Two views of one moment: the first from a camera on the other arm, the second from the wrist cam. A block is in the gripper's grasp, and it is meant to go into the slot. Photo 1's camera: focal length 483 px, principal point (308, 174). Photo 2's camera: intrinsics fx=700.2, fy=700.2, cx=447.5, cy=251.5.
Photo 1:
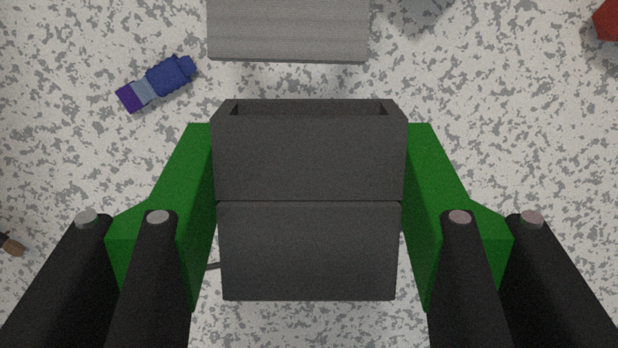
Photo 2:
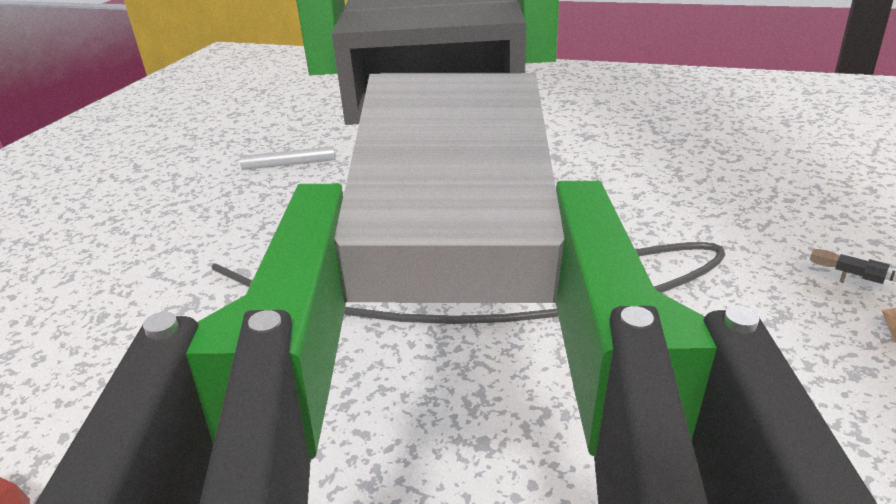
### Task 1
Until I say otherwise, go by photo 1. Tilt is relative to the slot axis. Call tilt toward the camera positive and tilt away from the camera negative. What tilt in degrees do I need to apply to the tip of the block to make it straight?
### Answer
-8°
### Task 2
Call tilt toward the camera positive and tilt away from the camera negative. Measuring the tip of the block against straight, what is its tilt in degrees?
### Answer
+8°
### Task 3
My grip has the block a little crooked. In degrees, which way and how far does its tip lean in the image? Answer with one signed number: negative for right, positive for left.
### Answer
2°
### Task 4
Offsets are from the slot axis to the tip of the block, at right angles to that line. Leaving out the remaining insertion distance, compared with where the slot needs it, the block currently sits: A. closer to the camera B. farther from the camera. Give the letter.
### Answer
B
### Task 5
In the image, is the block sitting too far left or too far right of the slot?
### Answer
Left
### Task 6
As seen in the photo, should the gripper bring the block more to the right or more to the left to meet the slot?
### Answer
It should bring it more to the right.
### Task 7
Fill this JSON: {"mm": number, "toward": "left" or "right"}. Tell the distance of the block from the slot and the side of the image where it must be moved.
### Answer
{"mm": 5.7, "toward": "right"}
